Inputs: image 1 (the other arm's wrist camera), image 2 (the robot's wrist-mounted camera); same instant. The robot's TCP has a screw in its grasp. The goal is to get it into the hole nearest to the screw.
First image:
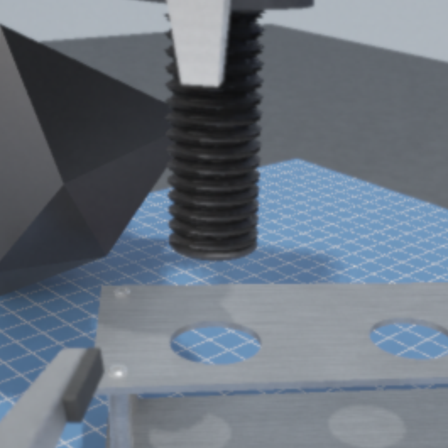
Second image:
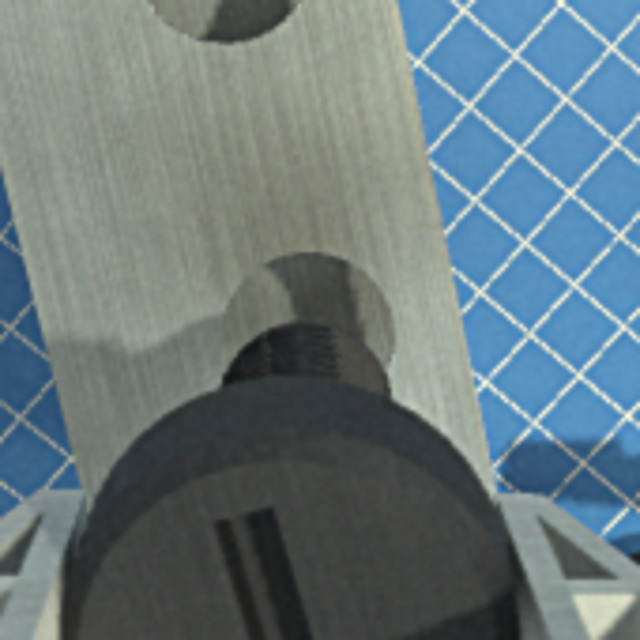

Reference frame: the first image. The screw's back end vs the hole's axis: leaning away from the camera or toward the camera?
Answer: Away
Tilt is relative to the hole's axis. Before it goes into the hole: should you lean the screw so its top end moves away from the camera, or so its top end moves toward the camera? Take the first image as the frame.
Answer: toward
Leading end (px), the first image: (213, 246)
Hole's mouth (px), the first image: (215, 341)
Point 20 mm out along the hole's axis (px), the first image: (216, 262)
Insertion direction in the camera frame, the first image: [-0.07, 0.86, 0.50]
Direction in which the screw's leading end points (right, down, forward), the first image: [-0.07, 0.88, 0.47]
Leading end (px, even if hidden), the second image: (306, 402)
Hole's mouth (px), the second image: (308, 336)
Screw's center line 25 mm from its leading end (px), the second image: (300, 481)
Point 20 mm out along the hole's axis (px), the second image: (310, 385)
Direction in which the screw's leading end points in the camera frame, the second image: [0.02, -0.23, 0.97]
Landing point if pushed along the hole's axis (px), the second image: (303, 342)
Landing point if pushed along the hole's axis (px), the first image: (212, 340)
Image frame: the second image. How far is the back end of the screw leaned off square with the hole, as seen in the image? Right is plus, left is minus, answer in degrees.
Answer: -2.0°
